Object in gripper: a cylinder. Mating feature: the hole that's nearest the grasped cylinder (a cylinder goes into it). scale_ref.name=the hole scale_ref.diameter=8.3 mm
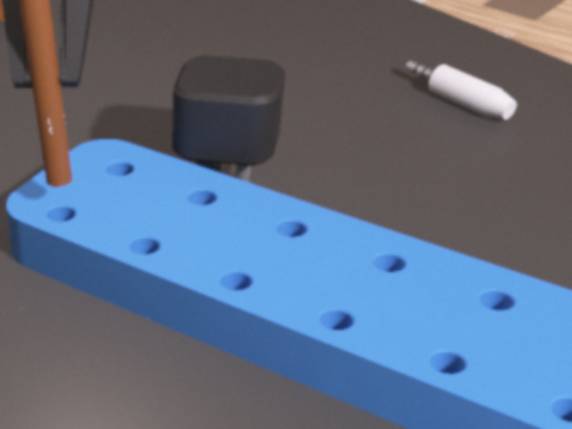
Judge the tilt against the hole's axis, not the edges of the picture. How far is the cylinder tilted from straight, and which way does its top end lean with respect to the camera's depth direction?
4 degrees, top end away from the camera
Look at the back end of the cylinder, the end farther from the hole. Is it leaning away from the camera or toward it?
Away
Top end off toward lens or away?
away
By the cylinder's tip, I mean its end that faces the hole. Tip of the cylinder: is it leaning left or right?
Right.
